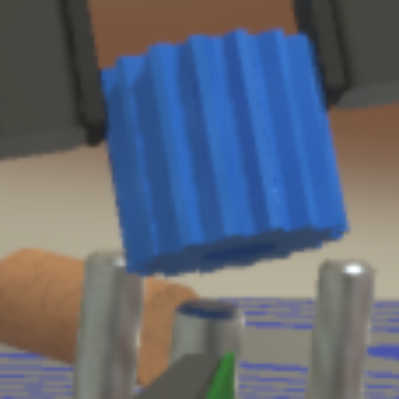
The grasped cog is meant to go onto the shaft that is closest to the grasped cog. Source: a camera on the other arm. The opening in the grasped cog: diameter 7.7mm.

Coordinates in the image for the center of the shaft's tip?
[210, 304]
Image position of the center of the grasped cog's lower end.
[239, 252]
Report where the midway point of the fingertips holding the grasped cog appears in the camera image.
[214, 118]
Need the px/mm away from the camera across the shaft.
1.8
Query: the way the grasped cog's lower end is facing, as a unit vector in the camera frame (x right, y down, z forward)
[0.20, 0.96, -0.21]
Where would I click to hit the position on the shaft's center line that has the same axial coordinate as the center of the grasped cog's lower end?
[216, 251]
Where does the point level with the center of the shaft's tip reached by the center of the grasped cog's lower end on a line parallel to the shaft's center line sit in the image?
[233, 305]
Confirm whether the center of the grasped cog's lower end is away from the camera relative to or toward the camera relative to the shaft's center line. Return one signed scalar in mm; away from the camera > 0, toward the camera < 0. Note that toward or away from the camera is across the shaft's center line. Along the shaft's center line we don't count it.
1
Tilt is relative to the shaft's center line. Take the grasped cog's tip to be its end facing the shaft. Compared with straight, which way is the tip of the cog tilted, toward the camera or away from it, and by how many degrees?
Toward the camera, 17°
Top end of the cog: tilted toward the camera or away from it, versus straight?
Away
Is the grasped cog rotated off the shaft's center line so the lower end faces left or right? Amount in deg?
Right, 16°
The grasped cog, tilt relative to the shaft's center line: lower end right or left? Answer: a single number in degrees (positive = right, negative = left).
16
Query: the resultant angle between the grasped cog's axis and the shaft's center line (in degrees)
23°
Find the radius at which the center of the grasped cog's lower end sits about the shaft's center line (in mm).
2 mm
